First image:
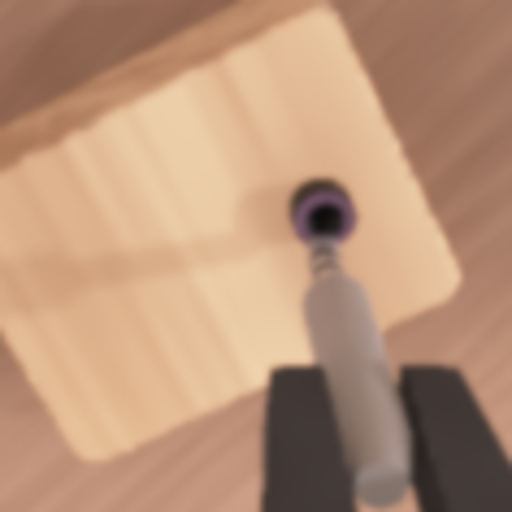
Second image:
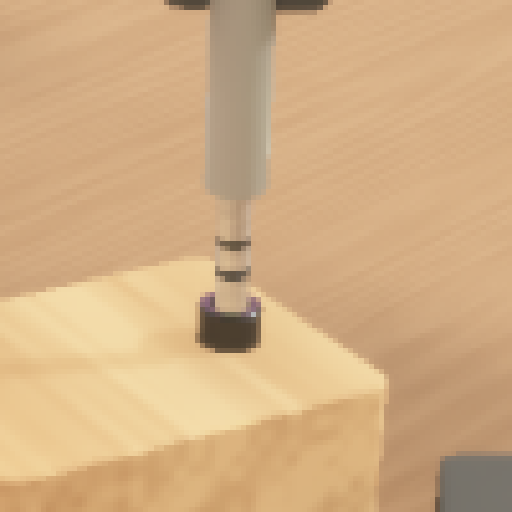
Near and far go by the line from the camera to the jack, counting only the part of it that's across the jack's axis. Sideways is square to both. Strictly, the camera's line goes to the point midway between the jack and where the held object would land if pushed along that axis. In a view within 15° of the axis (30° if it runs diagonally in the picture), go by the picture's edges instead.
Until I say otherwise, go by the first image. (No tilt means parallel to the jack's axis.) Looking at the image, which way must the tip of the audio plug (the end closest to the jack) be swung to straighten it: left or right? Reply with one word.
left

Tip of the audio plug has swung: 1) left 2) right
2

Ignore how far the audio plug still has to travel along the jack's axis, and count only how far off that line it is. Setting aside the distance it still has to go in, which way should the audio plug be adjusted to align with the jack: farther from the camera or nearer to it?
Nearer

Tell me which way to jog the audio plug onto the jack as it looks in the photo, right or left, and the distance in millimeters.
Right, 1.4 millimeters
